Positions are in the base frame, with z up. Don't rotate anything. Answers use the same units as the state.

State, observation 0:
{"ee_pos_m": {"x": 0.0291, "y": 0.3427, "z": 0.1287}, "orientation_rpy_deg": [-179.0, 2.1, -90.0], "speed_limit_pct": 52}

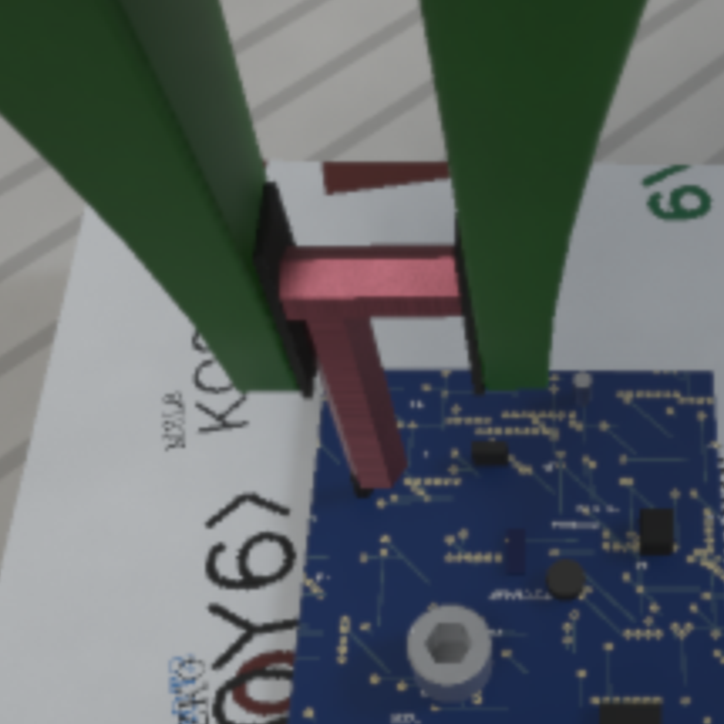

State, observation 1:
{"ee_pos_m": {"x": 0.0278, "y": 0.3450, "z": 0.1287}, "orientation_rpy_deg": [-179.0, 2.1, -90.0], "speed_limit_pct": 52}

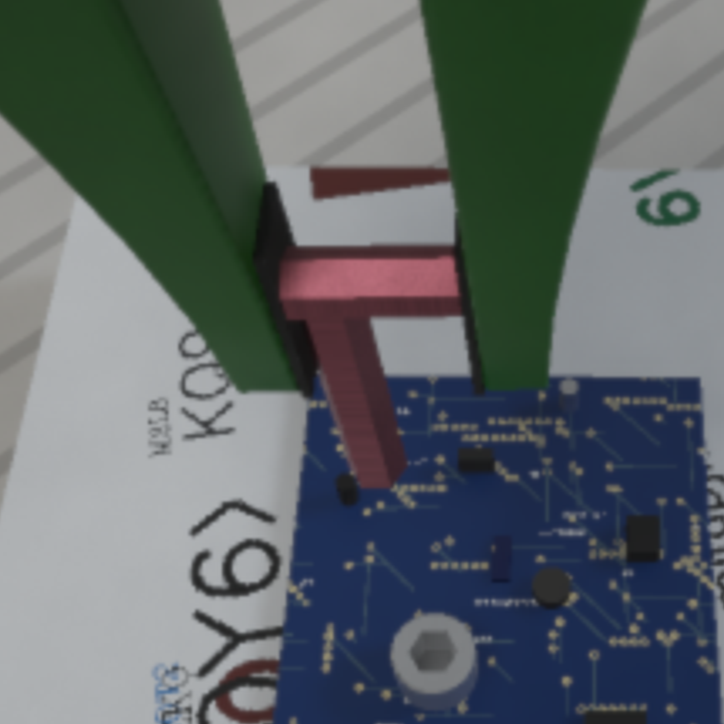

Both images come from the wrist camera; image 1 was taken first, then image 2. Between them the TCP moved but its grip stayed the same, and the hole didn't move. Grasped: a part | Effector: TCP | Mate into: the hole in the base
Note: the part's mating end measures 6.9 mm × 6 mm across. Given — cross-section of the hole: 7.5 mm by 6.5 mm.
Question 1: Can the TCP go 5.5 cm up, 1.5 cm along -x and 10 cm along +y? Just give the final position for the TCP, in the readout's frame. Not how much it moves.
{"x": 0.0128, "y": 0.4450, "z": 0.1837}

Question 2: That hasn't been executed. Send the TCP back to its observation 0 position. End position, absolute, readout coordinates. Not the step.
{"x": 0.0291, "y": 0.3427, "z": 0.1287}
